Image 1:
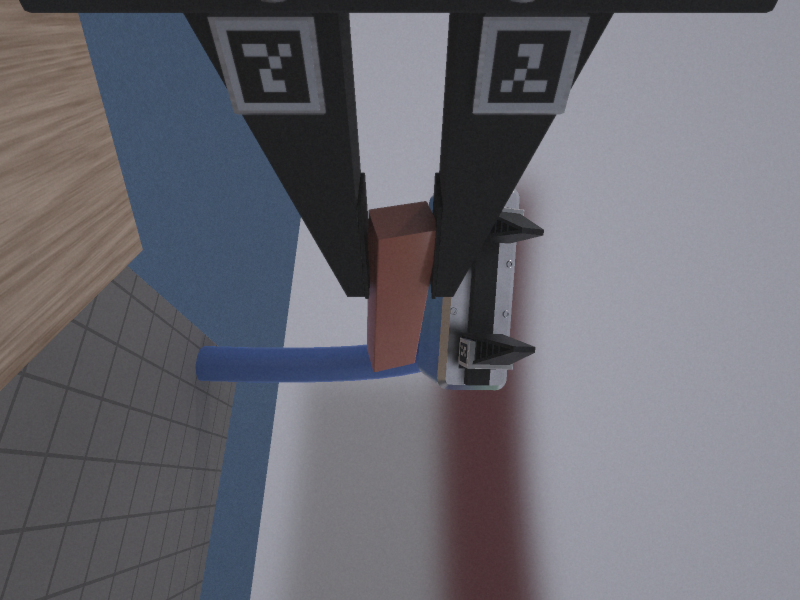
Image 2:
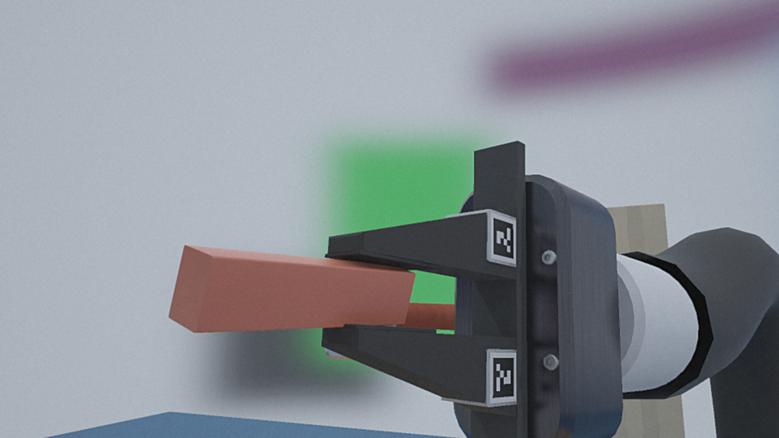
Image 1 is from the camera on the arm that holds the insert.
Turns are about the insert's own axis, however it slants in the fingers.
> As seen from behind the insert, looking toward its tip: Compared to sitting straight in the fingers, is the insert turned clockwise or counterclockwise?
counterclockwise
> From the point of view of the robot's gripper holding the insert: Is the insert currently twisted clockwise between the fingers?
no
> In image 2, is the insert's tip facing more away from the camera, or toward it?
toward
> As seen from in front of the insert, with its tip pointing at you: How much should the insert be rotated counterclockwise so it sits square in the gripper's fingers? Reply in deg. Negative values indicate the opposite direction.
16
